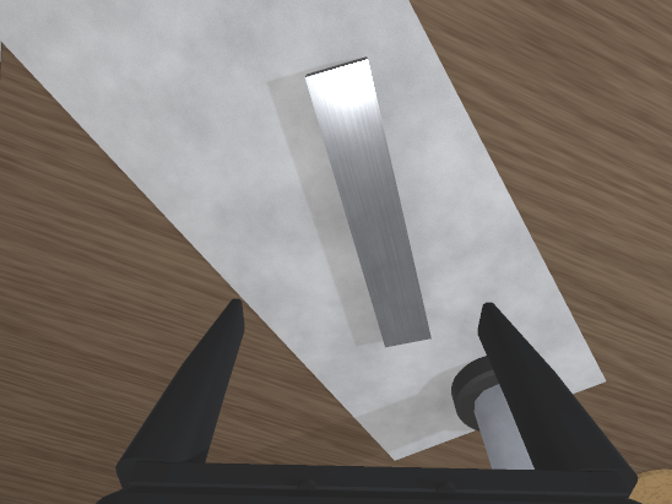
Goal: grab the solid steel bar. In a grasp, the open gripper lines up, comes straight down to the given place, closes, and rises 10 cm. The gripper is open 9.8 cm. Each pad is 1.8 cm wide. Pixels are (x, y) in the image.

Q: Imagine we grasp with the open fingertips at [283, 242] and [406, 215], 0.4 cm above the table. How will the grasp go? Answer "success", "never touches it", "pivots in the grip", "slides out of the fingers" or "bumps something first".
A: success
